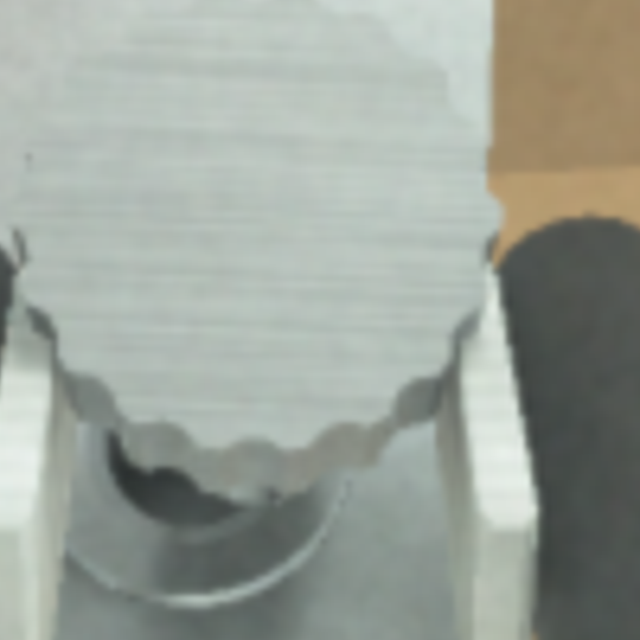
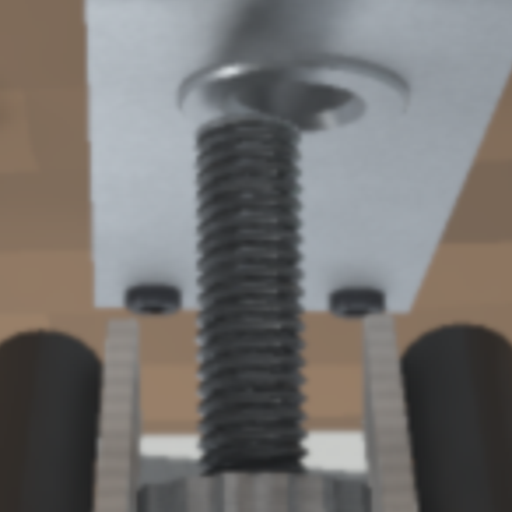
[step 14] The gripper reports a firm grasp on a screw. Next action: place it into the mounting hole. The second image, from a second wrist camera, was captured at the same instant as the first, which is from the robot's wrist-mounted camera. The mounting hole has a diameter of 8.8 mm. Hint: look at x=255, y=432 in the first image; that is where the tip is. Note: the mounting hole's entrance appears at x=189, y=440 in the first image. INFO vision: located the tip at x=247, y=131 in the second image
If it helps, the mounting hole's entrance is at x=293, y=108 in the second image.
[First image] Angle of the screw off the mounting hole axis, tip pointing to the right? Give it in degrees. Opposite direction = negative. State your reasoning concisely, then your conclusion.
Tip at x=255, y=432
30 mm back along its center line: x=255, y=250
If it were straight, that would be at x=268, y=245
The difference has a component of 12.8 px to the left
At about 24.58 px/mm, that's 12.8 / 24.58 = 0.5 mm
Its rear end leans asin(0.5 / 30) = 1° that way, so its tip points to the right
Final answer: 1
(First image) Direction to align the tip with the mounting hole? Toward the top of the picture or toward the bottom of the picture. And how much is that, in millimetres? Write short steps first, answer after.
Tip at x=255, y=432, mounting hole at x=189, y=440
Gap along the axis ≈ 1.8 mm
Pushed straight in, it lands at x=255, y=441
Its miss has a component of 0.1 px toward the bottom of the picture
Scale that way ≈ 18.81 px/mm
Offset = 0.1 / 18.81 = 0.0 mm
Final answer: 0.0 mm
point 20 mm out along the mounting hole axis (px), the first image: x=187, y=328
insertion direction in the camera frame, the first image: [-0.02, 0.27, 0.96]
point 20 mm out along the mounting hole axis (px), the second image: x=295, y=376
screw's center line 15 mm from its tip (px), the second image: x=250, y=331
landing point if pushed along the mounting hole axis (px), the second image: x=247, y=108
